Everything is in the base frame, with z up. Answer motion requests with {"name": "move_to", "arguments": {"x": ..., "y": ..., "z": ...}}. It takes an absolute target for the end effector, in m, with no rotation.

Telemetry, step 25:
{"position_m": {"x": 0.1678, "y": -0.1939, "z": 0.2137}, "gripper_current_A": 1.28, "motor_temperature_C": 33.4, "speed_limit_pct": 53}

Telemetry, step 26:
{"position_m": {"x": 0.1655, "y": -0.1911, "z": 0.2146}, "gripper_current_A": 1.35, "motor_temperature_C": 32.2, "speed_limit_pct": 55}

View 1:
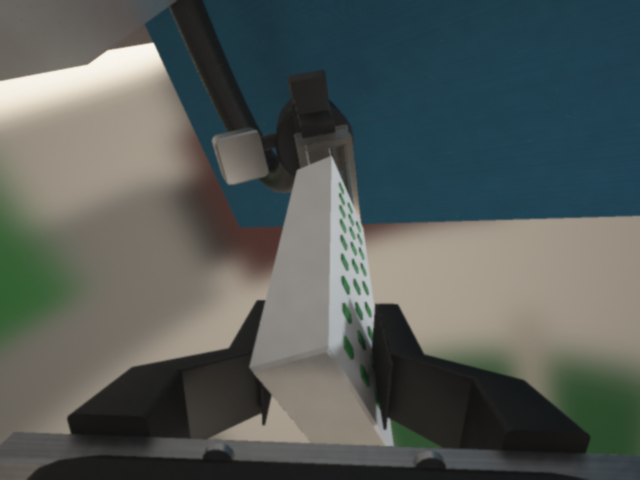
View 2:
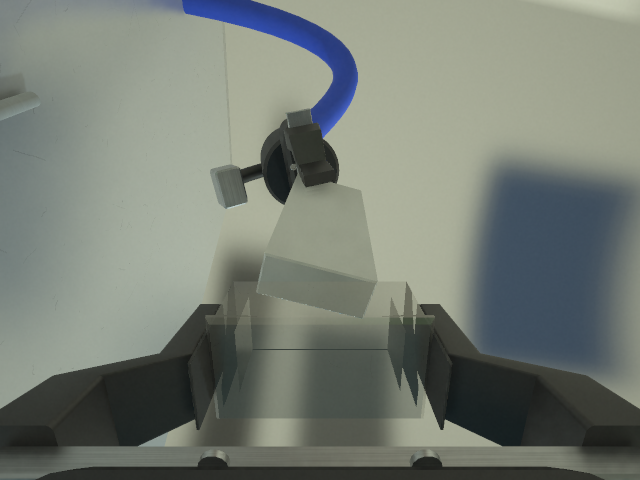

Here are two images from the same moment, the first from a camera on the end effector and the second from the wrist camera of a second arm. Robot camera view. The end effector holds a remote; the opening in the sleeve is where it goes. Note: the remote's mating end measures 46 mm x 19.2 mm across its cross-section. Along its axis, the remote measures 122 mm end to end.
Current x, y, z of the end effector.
{"x": 0.1655, "y": -0.1911, "z": 0.2146}
